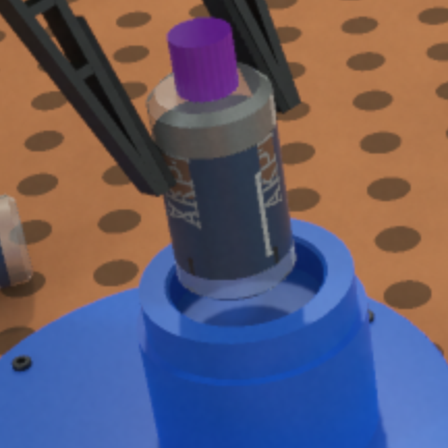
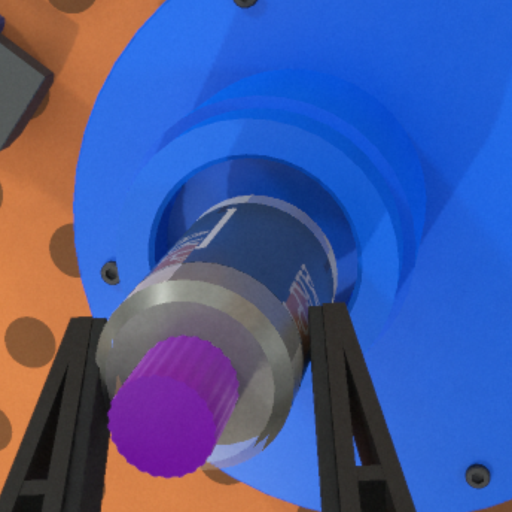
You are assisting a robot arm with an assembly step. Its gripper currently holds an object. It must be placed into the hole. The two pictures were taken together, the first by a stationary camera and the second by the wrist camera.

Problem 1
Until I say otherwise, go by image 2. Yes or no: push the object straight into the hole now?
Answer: Yes. It's lined up and straight, so guide it straight in.
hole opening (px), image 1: (245, 276)
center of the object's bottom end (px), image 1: (237, 271)
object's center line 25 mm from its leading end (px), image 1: (221, 171)
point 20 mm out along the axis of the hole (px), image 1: (233, 198)
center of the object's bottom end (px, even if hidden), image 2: (259, 269)
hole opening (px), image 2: (252, 261)
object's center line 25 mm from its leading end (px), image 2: (224, 325)
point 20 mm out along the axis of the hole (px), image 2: (225, 303)
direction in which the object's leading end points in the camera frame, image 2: [0.24, -0.28, 0.93]
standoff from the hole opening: 1.8 mm
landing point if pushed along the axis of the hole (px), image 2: (262, 265)
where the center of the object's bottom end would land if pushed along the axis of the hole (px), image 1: (238, 278)
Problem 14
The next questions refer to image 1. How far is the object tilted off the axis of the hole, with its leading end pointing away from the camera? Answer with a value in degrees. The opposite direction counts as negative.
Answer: 0
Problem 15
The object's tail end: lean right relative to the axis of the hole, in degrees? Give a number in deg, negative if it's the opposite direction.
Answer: 0
